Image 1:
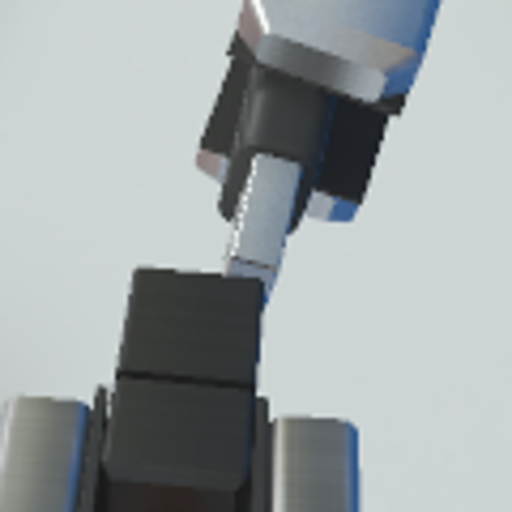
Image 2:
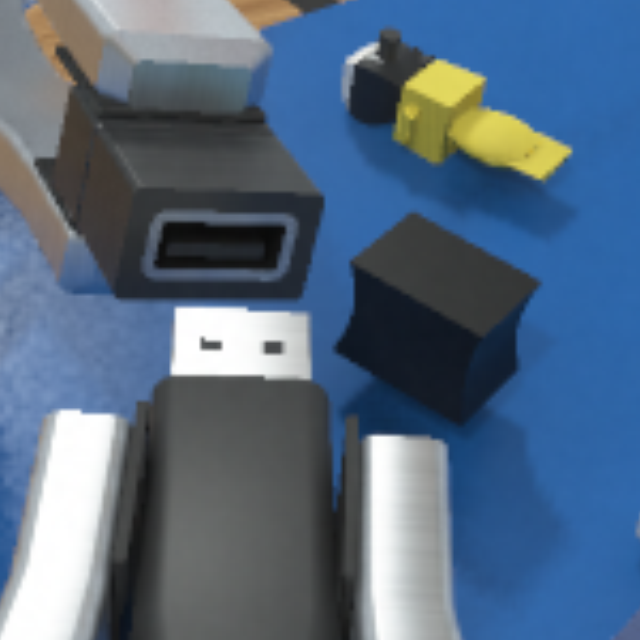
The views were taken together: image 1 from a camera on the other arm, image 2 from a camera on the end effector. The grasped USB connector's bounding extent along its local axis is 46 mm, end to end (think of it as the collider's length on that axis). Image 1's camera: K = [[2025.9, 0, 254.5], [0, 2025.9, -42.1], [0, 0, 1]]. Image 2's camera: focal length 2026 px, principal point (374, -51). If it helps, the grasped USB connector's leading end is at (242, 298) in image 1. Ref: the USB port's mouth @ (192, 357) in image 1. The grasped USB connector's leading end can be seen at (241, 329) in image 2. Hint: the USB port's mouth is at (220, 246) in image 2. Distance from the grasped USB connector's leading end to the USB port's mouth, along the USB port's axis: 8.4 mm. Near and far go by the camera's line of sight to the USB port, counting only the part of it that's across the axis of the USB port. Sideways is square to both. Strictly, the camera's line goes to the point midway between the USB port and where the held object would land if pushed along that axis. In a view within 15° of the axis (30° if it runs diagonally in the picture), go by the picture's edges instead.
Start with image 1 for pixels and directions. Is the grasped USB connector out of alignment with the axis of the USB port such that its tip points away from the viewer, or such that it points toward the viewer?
Away
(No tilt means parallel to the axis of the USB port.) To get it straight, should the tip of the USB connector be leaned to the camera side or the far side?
Lean it 18° to the camera side.
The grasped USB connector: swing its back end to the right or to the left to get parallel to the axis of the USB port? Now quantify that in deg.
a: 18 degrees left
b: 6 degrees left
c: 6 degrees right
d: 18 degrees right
b
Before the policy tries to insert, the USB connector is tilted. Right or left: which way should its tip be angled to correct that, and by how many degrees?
Right, 6 degrees
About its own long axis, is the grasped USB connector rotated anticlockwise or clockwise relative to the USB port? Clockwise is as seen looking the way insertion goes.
Anticlockwise
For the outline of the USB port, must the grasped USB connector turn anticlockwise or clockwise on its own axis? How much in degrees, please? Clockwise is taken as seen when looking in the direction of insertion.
Clockwise, 9 degrees
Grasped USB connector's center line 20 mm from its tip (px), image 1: (282, 125)
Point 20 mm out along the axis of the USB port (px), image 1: (210, 217)
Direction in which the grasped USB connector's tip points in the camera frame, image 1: [-0.19, 0.73, -0.66]
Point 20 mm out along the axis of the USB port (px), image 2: (295, 360)
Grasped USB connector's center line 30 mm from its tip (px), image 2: (236, 559)
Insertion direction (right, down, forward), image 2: [-0.38, -0.35, 0.86]
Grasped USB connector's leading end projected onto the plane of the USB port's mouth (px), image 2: (211, 283)
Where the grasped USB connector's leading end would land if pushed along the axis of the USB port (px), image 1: (236, 360)
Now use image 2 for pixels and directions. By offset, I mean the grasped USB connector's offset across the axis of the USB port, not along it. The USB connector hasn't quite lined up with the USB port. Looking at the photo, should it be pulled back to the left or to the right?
It should be pulled back to the right.
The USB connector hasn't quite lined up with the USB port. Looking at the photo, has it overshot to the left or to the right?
It has overshot to the left.
